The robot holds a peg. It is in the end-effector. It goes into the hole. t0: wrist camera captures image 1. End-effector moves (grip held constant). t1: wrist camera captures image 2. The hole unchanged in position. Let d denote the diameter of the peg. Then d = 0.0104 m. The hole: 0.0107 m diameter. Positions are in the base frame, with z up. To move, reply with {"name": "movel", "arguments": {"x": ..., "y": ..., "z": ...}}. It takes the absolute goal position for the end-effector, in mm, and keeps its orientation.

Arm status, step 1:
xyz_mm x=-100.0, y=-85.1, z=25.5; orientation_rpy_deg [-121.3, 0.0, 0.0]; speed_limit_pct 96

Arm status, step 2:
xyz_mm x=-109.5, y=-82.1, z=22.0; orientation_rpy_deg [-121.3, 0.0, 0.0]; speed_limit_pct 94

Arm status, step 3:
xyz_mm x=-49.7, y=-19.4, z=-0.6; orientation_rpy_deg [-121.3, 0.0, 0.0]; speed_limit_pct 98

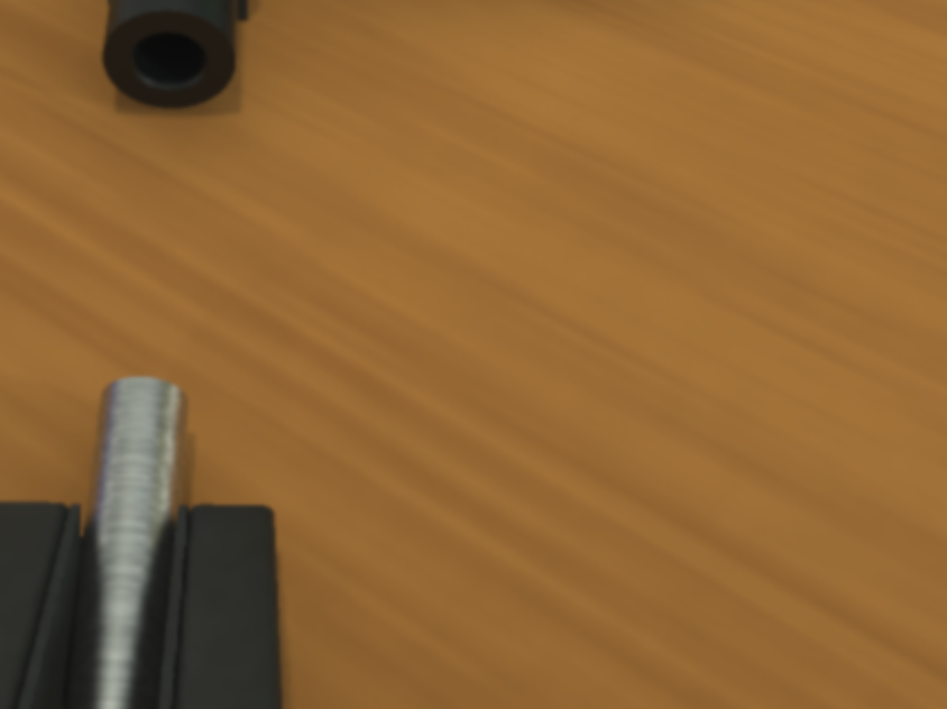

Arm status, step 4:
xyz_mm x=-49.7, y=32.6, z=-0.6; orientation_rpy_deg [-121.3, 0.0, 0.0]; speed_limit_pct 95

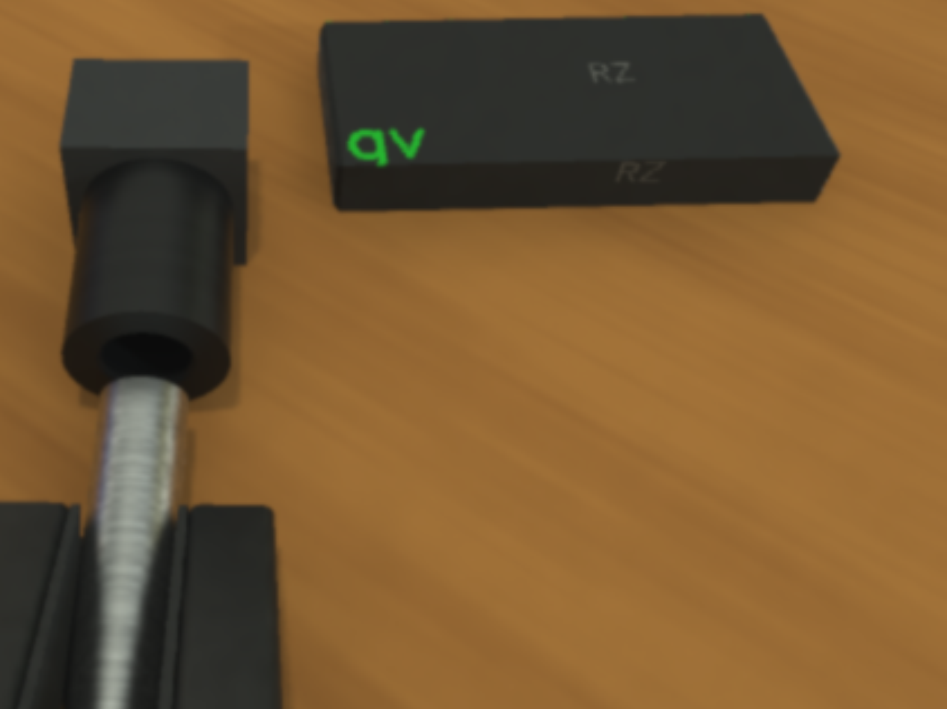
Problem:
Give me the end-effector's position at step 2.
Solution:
x=-109.5, y=-82.1, z=22.0
